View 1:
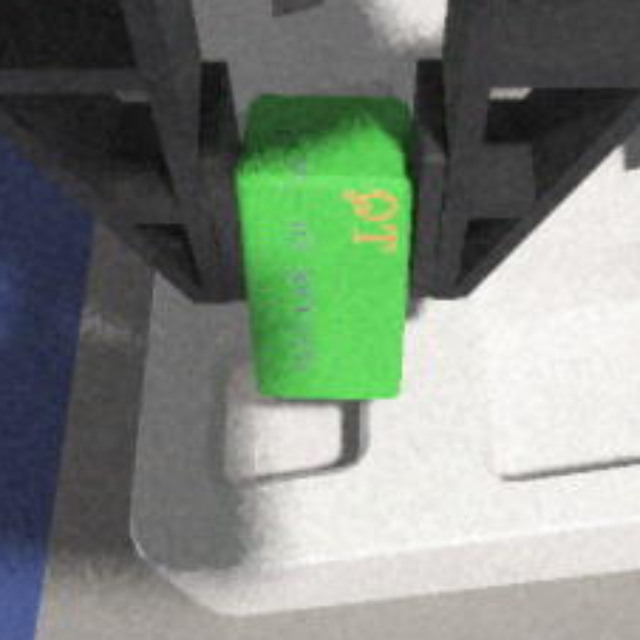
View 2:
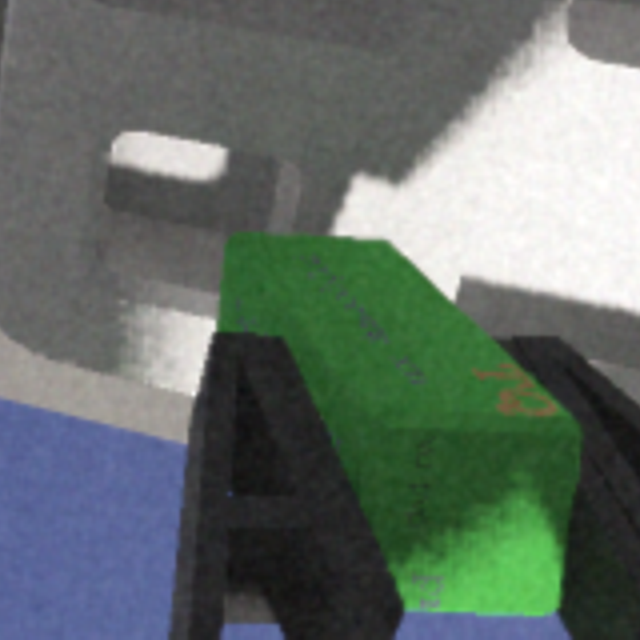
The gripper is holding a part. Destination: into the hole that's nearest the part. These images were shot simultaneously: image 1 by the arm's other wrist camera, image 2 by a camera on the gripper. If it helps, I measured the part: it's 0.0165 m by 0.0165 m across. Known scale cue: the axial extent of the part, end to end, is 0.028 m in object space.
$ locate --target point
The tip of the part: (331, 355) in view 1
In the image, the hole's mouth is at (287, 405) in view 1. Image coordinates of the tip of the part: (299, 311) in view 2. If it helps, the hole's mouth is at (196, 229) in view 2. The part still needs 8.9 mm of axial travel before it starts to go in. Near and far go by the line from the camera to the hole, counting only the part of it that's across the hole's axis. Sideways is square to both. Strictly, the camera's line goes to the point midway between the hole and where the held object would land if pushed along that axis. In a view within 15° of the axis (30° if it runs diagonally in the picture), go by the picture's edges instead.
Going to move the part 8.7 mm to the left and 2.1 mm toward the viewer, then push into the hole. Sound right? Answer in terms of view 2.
Not yet. Swing the part's tail end 20° to the left and 10° away from the viewer, pivoting on its tip. Then make that move, and push it straight in.
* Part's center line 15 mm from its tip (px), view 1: (329, 249)
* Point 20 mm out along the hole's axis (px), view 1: (224, 313)
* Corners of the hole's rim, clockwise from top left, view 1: (224, 358), (355, 334), (356, 457), (216, 478)
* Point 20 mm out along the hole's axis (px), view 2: (208, 377)
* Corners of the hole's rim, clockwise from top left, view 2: (114, 137), (308, 175), (277, 319), (92, 279)
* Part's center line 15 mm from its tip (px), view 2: (380, 410)
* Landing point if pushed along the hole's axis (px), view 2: (288, 248)
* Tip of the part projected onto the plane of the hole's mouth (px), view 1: (352, 394)
